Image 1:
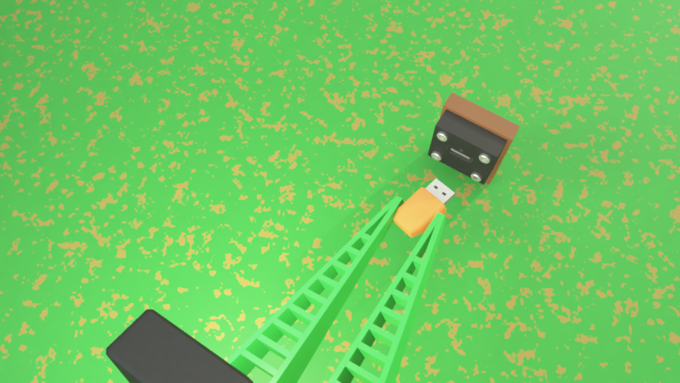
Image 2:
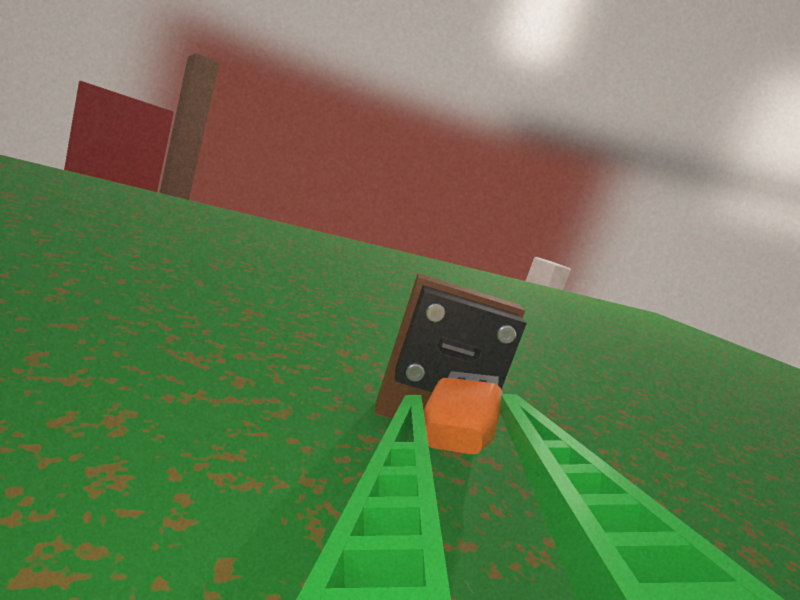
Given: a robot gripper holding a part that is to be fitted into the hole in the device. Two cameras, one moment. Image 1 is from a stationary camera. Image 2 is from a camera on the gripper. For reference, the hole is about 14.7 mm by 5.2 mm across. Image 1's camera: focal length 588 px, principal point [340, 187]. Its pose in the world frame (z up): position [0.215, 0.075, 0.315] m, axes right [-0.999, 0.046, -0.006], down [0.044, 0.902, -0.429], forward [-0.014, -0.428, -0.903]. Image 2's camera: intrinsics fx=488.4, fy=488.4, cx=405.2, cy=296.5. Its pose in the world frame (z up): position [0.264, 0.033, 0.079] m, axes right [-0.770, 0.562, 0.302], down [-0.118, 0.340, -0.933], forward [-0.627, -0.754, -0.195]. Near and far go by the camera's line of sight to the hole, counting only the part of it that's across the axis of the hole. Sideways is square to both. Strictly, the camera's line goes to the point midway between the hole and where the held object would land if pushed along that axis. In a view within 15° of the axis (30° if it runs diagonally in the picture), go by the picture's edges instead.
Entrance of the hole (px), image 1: [459, 154]
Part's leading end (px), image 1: [446, 187]
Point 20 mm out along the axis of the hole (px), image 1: [441, 183]
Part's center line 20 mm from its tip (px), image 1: [419, 212]
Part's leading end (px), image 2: [474, 380]
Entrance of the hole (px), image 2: [458, 350]
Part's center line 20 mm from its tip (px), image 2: [462, 413]
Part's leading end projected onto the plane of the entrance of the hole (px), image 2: [465, 358]
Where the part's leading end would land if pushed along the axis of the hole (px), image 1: [463, 159]
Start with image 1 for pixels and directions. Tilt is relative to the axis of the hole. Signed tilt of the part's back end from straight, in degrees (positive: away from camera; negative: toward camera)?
+11°
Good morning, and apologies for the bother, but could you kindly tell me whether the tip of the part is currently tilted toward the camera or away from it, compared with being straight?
Toward
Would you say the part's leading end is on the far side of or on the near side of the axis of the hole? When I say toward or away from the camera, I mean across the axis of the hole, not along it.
Far side
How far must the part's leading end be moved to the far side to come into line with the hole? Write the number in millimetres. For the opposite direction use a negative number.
-1.6
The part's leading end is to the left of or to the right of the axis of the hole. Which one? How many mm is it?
3.1 mm right
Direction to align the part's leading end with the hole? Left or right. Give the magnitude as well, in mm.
3.1 mm left
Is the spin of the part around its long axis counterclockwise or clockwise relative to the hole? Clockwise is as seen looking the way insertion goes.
Counterclockwise
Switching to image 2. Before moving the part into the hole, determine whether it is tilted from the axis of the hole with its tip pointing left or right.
Right
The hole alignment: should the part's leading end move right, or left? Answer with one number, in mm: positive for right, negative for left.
-1.0
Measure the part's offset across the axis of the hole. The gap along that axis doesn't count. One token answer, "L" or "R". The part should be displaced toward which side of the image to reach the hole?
L
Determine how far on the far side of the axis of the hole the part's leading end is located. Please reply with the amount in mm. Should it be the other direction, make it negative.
3.4
